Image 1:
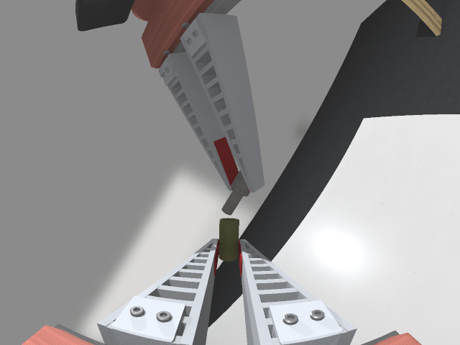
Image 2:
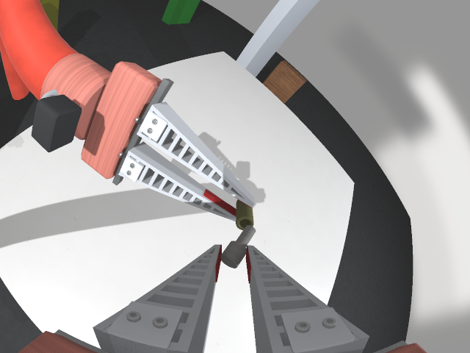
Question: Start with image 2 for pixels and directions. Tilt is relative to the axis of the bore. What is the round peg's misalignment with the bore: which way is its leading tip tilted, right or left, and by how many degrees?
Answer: Right, 30.7 degrees

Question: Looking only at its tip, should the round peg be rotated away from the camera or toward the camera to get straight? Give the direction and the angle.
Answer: Away from the camera, 11.4°

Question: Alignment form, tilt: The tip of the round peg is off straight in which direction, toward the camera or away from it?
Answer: The tip is off straight by 11.4° toward the camera.

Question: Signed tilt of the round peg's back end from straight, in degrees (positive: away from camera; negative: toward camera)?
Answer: +11.4°

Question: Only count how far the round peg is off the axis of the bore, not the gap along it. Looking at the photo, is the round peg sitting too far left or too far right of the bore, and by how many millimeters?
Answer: Too far right, 4.5 mm
